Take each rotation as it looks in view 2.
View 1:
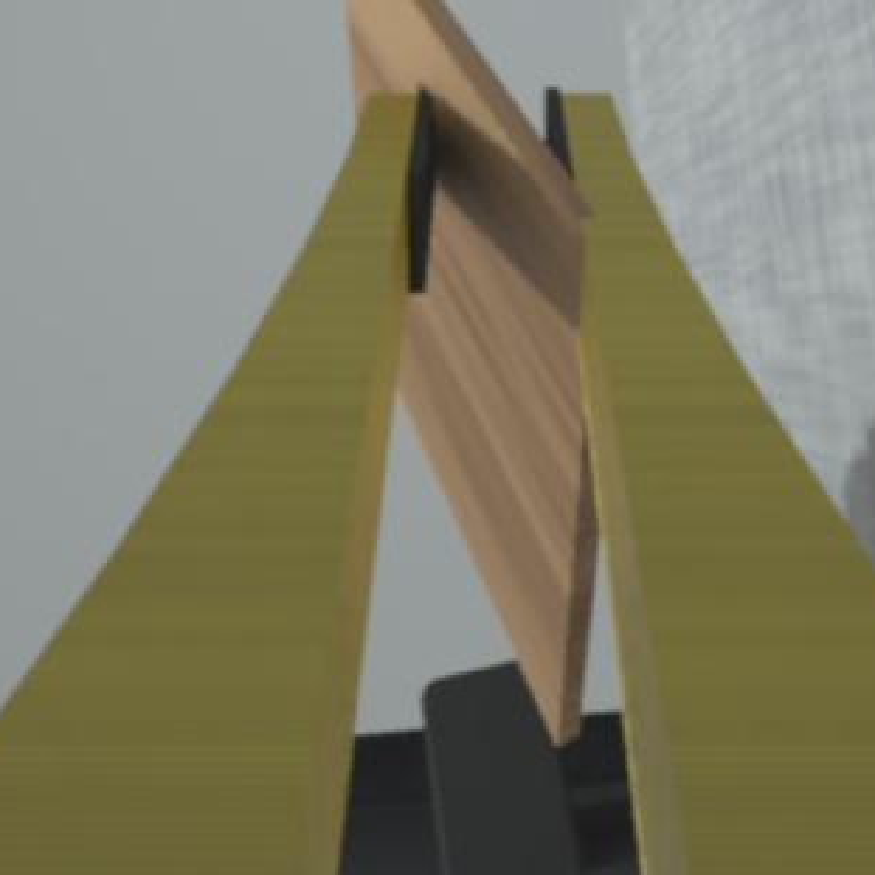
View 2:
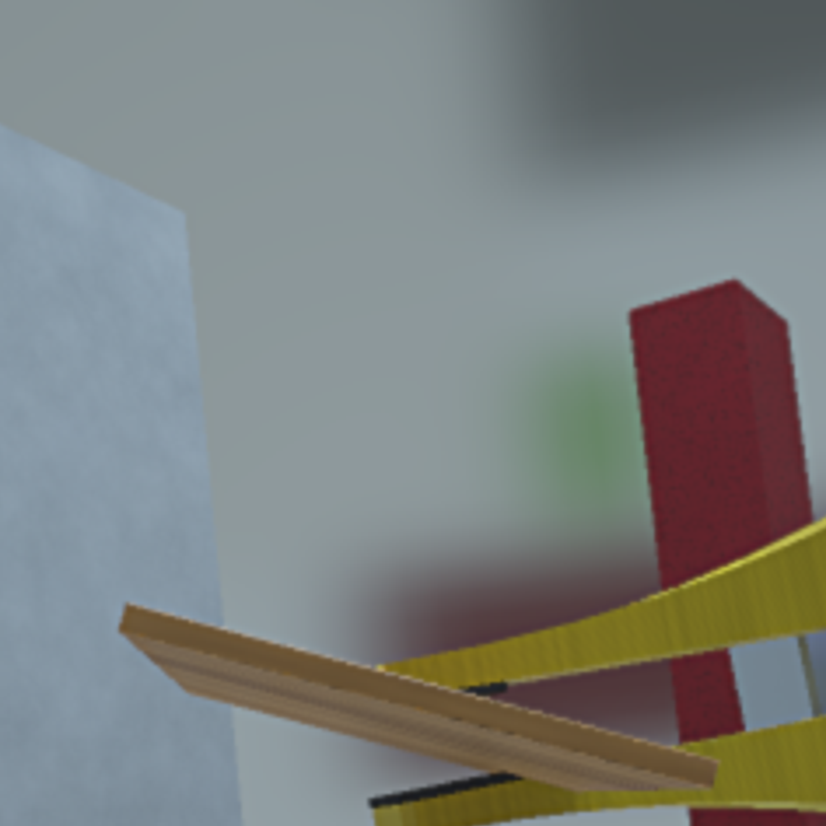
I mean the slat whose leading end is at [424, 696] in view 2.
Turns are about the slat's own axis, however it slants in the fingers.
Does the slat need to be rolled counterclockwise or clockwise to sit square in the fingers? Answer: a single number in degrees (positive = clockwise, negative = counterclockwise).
-25.6
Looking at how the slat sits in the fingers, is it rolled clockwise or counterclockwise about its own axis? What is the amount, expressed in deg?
clockwise, 25.6°
